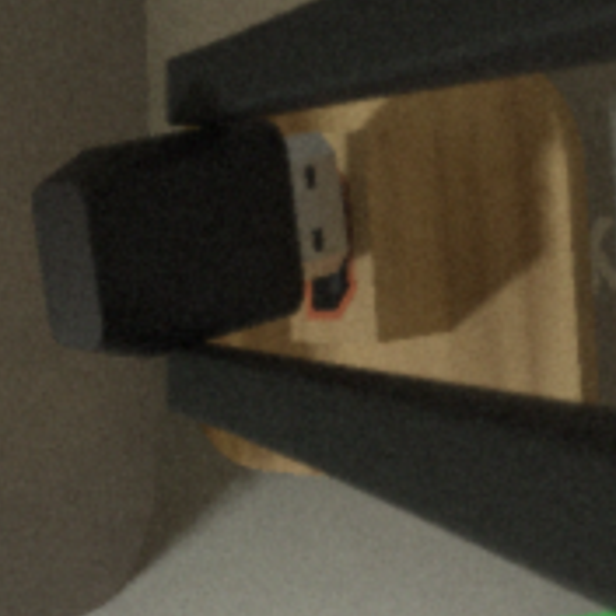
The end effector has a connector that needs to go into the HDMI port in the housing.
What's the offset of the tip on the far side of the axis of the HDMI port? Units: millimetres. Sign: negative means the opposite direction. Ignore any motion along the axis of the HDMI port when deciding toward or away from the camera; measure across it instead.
-2.5
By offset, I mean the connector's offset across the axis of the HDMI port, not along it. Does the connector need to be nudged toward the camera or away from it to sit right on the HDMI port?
Away from it
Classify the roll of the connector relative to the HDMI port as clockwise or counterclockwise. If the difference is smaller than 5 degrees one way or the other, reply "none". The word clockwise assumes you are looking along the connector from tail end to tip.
none
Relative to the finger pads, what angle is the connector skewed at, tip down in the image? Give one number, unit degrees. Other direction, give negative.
-10
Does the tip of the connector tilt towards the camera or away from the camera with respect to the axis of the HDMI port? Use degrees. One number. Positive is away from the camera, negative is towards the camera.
-1
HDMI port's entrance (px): [327, 238]
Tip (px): [327, 201]
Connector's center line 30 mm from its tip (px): [95, 258]
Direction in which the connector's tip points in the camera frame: [0.75, -0.18, 0.63]
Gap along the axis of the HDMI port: 2.2 mm
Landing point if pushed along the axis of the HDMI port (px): [341, 200]
